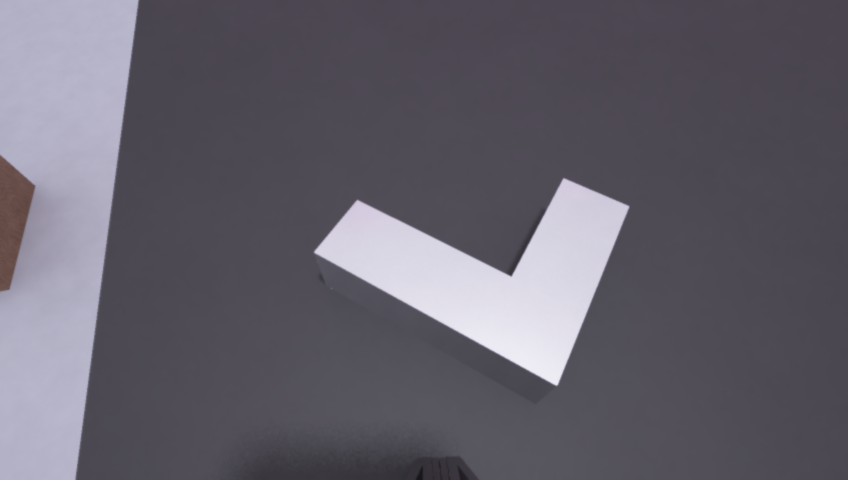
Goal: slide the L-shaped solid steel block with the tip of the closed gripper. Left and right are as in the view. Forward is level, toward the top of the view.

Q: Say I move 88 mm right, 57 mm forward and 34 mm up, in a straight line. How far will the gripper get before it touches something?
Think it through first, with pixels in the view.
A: Path of the gripper's tip: (438, 478) to (703, 279)
Height above the table: 7 mm to 41 mm
After 37 mm, a finger hits the L-shaped solid steel block at (550, 388).
Answer: About 37 mm
